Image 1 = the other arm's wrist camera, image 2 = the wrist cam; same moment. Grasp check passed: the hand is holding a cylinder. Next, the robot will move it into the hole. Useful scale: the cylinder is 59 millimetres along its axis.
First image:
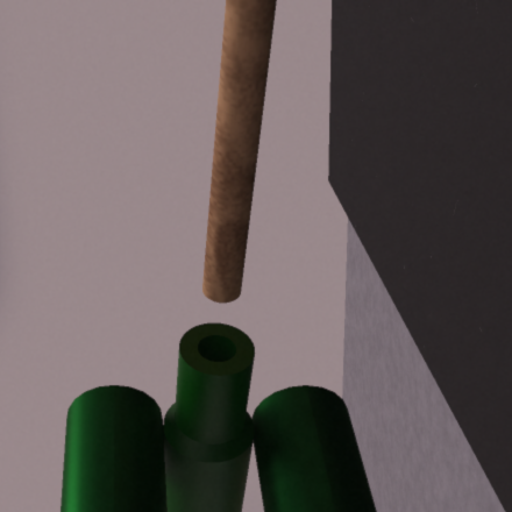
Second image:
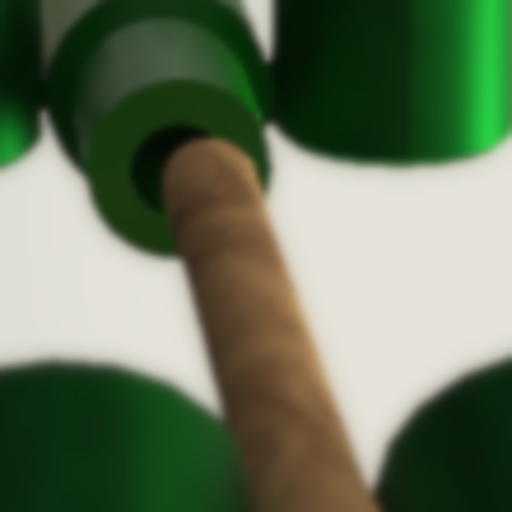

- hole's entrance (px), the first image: (216, 348)
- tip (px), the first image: (221, 292)
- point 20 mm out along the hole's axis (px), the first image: (230, 219)
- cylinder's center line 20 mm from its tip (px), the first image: (236, 140)
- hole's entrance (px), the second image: (178, 170)
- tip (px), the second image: (208, 183)
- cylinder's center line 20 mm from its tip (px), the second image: (249, 313)
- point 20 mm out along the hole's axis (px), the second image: (211, 291)
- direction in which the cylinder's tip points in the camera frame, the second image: [0.00, -0.23, 0.97]
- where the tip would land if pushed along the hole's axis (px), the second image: (189, 119)
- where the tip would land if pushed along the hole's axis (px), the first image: (214, 363)
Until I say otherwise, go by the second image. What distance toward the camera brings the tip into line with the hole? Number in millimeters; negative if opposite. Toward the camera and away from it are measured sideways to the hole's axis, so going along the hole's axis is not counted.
-2
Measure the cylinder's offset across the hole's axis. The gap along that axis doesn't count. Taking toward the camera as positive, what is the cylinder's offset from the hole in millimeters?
2 mm
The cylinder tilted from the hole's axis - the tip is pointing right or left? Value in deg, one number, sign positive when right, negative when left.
0
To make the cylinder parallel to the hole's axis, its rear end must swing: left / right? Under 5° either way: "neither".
neither
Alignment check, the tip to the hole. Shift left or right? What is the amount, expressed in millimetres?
1 mm left
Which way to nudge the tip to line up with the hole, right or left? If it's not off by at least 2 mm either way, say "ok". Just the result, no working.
ok
